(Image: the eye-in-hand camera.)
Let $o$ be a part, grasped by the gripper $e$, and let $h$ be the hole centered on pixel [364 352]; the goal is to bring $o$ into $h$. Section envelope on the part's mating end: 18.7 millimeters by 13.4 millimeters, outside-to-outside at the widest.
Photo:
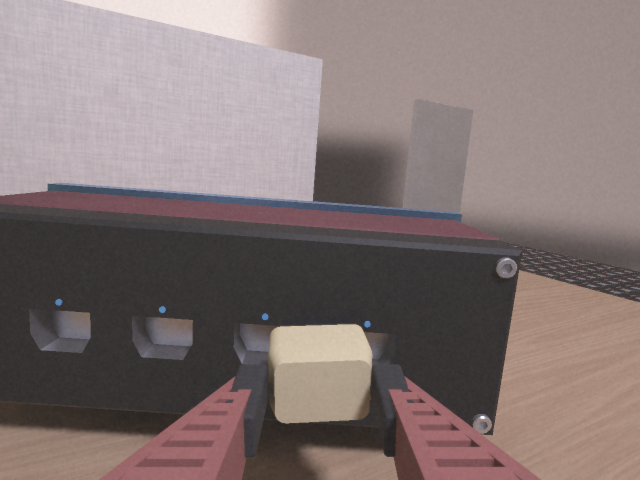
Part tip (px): (314, 338)
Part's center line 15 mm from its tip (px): (318, 363)
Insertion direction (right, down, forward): [0.00, -0.18, 0.98]
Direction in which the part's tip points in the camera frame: [-0.08, -0.21, 0.97]
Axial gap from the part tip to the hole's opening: 9 mm
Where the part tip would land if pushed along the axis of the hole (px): (314, 326)
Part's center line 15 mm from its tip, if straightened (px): (313, 361)
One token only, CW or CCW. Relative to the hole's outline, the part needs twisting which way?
CW
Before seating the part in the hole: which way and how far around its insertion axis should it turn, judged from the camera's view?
clockwise 4°
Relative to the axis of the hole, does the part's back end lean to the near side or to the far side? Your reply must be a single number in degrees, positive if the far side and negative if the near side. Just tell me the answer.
+3
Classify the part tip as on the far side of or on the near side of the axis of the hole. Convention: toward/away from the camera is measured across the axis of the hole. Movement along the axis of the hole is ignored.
Near side
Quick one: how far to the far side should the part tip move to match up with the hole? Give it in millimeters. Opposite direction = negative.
+11
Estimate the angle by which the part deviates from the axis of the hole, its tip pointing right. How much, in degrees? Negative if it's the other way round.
-4
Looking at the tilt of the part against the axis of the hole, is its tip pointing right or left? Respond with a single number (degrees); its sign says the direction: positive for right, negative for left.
-4
